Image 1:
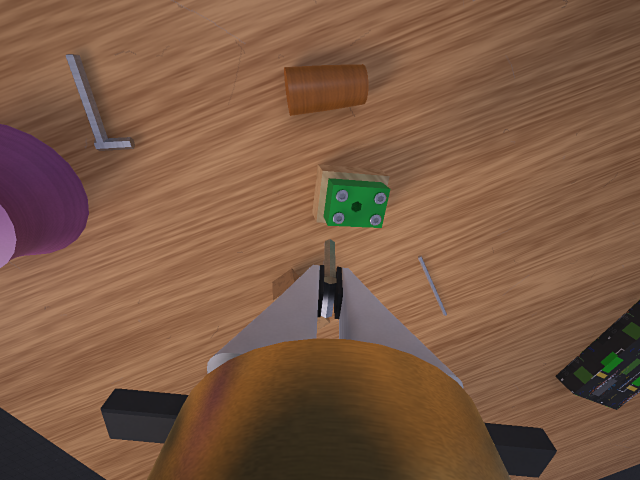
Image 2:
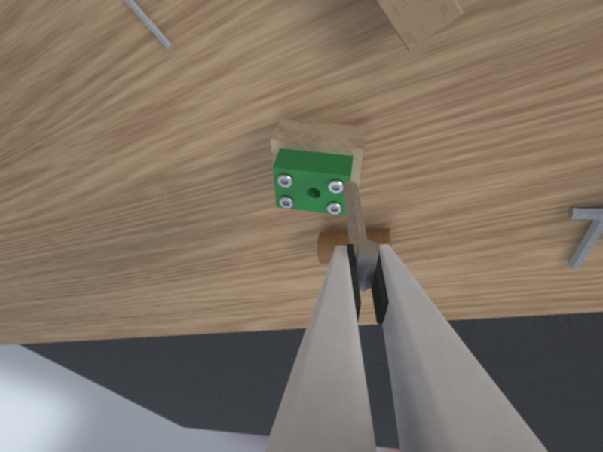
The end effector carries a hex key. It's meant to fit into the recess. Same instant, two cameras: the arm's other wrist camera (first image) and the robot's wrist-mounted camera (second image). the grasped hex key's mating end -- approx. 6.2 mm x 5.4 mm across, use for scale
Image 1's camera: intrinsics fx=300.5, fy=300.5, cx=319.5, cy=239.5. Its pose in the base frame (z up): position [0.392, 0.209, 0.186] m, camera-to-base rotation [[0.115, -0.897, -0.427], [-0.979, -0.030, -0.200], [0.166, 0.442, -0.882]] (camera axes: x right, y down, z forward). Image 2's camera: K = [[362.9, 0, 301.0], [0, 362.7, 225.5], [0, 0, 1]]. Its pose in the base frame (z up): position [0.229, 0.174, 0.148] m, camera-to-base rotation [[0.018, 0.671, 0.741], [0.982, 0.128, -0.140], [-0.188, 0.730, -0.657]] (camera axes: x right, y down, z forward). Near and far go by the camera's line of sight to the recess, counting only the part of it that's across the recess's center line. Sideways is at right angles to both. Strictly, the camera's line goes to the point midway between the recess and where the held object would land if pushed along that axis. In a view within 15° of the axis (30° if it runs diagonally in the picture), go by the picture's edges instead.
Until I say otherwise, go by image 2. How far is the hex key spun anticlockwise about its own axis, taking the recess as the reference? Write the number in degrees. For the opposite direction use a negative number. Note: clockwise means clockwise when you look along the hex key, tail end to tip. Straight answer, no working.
1

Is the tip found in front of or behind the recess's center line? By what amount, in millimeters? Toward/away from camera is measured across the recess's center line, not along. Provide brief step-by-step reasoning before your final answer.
Image 2: tip at [349, 186], recess at [313, 193]
Image 1: tip at [329, 243], recess at [356, 207]
Let g be the gap along the axis, d the offset away from image 2's camera, and s the offset to the right in image 2
s ≈ 14.0 mm
In image 2 it looks -5.9 mm out along the axis: 0.69 g + 0.72 d - 0.05 s = -5.9
In image 1 it looks 6.4 mm out along the axis: 0.44 g - 0.56 d - 0.7 s = 6.4
Solving: g = 12.4 mm, d = -19.1 mm
=> in front, 19.1 mm

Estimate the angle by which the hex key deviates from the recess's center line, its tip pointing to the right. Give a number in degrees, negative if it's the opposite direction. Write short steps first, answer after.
Tip at [349, 186]
30 mm back along its center line: [359, 248]
If it were straight, that would be at [340, 247]
The difference has a component of 18.4 px to the right
At about 3.1 px/mm, that's 18.4 / 3.1 = 5.9 mm
Its tail end leans asin(5.9 / 30) = 11° that way, so its tip points to the left
=> -11
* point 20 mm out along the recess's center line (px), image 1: [367, 220]
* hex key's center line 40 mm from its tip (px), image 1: [329, 284]
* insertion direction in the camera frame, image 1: [-0.17, -0.44, 0.88]
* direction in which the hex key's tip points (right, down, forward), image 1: [0.03, -0.42, 0.91]
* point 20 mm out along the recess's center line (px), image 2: [305, 226]
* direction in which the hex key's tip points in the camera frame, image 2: [-0.01, -0.74, 0.67]
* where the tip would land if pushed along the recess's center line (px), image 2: [353, 165]
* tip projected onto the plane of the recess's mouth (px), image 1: [325, 234]

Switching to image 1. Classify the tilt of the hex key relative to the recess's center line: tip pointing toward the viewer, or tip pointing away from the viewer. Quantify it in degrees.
away, 7°

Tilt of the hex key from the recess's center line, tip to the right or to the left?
right

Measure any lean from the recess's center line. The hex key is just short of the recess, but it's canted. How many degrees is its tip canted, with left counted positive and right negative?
-9°
